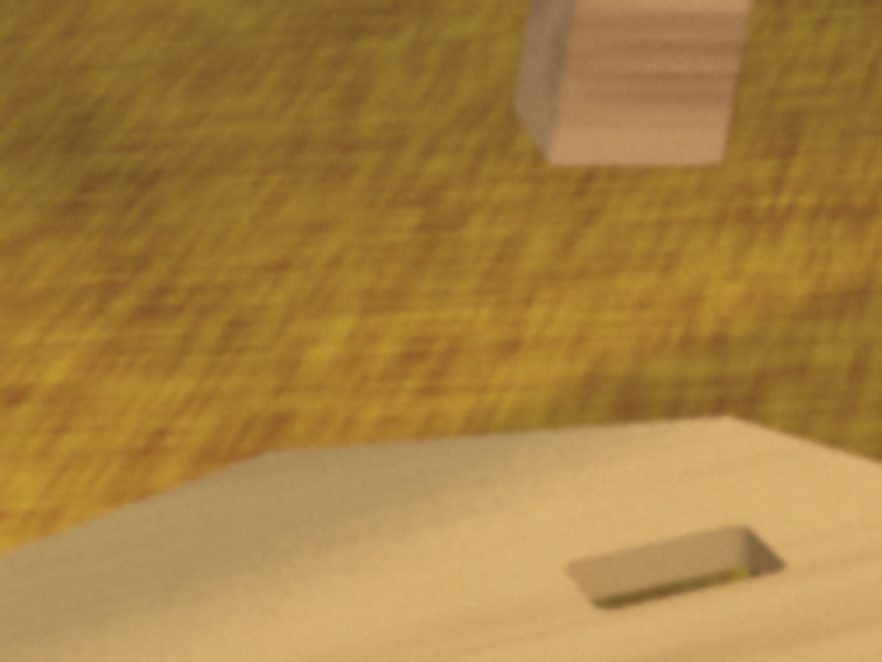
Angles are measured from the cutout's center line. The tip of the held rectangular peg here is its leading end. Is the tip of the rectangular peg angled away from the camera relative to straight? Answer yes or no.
yes
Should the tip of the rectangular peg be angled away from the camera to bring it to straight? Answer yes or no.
no
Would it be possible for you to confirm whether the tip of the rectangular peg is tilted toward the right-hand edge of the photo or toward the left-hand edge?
It is tilted toward the left-hand edge.
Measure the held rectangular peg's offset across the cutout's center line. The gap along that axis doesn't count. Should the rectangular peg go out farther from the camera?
No
